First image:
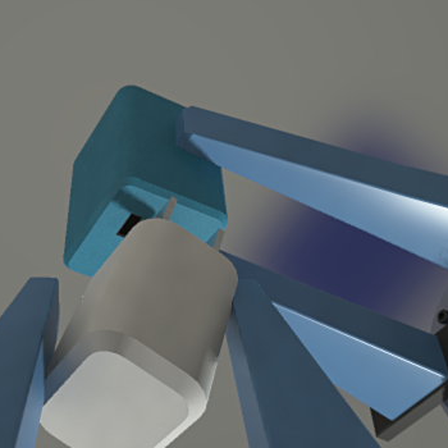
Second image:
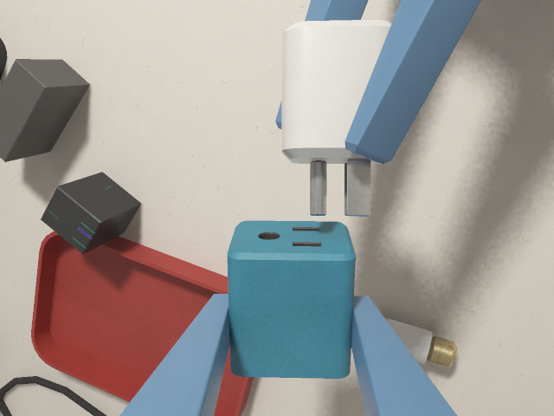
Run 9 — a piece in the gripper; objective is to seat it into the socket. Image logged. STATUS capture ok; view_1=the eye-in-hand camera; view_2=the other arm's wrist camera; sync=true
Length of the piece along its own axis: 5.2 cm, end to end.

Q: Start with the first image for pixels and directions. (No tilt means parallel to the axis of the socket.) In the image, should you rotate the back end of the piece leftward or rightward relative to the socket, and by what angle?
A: Rightward, 15°
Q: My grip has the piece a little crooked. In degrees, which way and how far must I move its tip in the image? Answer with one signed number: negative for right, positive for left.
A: 15°
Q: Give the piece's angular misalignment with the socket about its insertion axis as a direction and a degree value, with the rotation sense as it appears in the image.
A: clockwise 2 deg
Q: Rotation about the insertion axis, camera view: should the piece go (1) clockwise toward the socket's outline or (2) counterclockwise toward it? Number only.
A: 2
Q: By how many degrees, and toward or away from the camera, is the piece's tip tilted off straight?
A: 8 degrees, away from the camera.
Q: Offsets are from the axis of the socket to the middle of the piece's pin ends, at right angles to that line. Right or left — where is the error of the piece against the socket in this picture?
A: Right
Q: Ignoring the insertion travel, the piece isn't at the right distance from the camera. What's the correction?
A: Move it farther from the camera.
